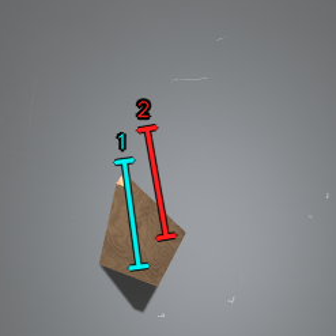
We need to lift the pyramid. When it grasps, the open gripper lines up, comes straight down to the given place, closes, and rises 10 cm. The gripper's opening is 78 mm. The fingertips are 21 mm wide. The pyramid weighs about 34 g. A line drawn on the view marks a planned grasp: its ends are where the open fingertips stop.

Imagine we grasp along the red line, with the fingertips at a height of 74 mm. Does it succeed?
No.
